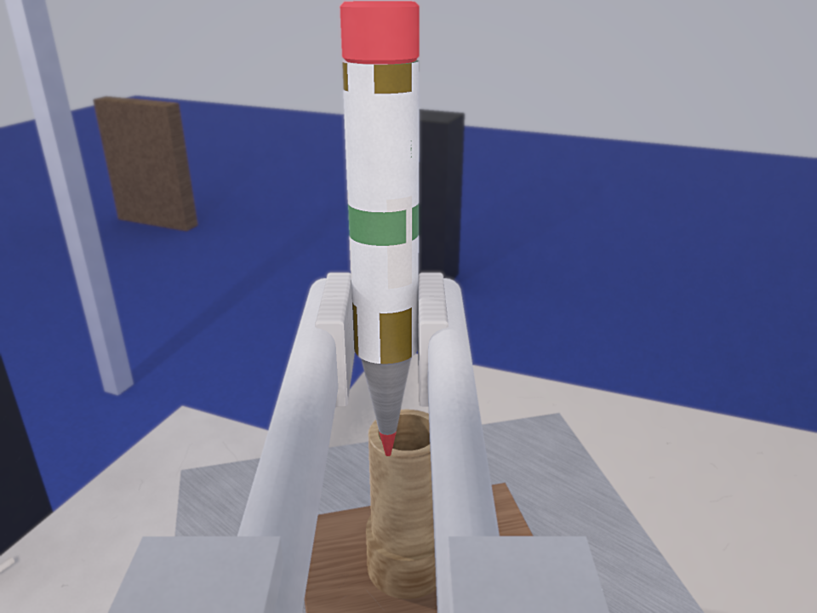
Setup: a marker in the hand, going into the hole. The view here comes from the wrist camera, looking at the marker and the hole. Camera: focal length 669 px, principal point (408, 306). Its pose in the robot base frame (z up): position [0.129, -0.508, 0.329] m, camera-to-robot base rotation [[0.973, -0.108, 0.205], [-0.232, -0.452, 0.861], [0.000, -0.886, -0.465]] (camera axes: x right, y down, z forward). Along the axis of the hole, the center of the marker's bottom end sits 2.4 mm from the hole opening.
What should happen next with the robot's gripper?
Swing the marker's tail end 2° toward the viewer, pivoting on its leading end. Shift the marker 6 mm to the right and 14 mm away from the viewer. Then push it straight in.
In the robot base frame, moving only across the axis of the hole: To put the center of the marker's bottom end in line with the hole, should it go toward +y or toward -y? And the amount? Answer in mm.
+y, 12 mm
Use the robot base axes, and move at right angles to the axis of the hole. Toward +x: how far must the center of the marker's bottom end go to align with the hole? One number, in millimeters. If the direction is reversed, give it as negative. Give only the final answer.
9
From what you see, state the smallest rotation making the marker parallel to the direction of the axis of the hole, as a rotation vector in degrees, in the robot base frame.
[2, 0, 0]
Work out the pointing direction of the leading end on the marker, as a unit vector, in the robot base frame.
[-0.01, -0.04, -1.00]
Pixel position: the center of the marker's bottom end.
(388, 454)
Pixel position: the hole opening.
(407, 431)
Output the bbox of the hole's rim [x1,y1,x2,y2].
[378, 414, 436, 450]
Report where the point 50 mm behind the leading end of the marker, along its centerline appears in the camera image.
(385, 308)
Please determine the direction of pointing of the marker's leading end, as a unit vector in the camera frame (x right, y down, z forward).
[0.00, 0.90, 0.43]
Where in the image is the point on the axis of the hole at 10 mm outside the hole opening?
(407, 407)
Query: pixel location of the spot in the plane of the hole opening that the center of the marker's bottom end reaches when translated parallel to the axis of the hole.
(388, 460)
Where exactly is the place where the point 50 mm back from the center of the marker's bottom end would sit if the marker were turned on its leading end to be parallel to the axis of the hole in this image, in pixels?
(385, 312)
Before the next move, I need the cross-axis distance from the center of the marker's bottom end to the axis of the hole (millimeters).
15 mm
